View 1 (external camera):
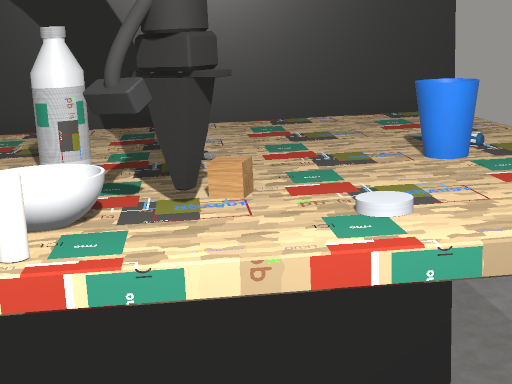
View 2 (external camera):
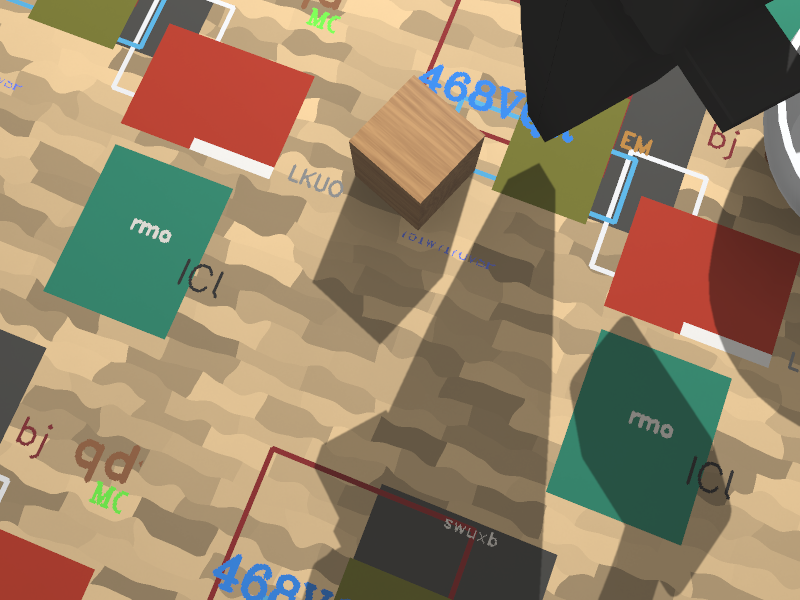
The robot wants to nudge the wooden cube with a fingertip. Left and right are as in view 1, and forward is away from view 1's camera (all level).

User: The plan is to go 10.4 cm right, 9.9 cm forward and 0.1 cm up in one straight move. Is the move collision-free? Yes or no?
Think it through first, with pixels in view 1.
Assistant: Path of the gripper's tip: (185, 189) to (288, 166)
Height above the table: 1.6 cm to 1.6 cm
After 2.5 cm, a finger hits the wooden cube at (207, 162).
Answer: No
